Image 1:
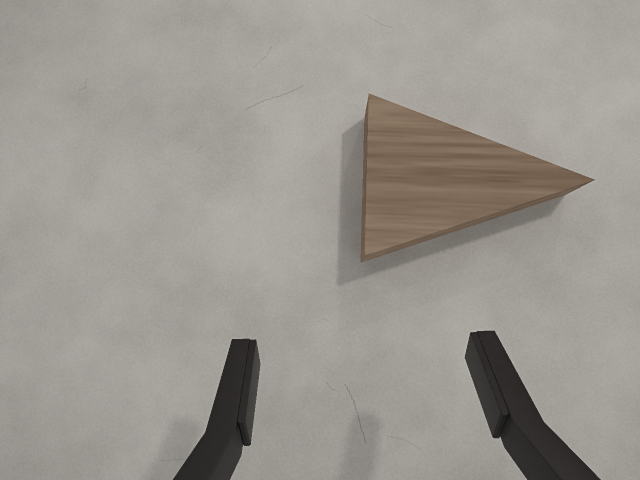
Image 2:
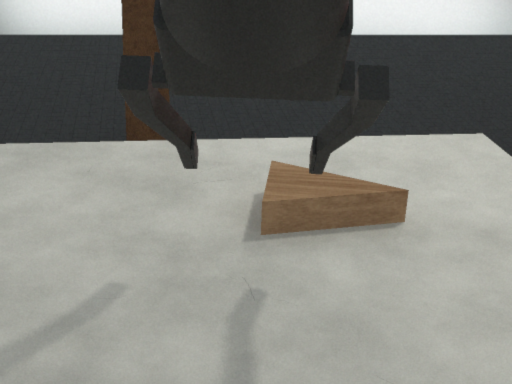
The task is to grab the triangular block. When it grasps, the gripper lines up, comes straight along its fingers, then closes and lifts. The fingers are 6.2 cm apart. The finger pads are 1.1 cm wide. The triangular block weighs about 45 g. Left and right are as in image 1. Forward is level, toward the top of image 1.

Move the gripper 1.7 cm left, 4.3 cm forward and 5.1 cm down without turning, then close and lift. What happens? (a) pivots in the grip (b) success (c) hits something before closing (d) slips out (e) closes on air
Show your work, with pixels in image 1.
Open fingertips: (239, 239) and (384, 234)
Their height above the table: 1.2 cm
Way in: a finger hits the triangular block at (389, 246).
Answer: c

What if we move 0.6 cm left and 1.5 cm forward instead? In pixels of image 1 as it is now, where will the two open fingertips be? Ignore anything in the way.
(239, 302) and (443, 295)

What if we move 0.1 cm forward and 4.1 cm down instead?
(274, 341) and (434, 336)

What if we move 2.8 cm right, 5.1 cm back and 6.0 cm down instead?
(345, 469) and (496, 464)

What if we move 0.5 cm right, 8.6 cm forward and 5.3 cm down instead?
(292, 145) and (431, 139)

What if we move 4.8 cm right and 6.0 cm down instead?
(392, 341) and (537, 336)

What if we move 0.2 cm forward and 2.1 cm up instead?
(246, 348) and (491, 340)

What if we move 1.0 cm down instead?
(263, 348) and (457, 342)
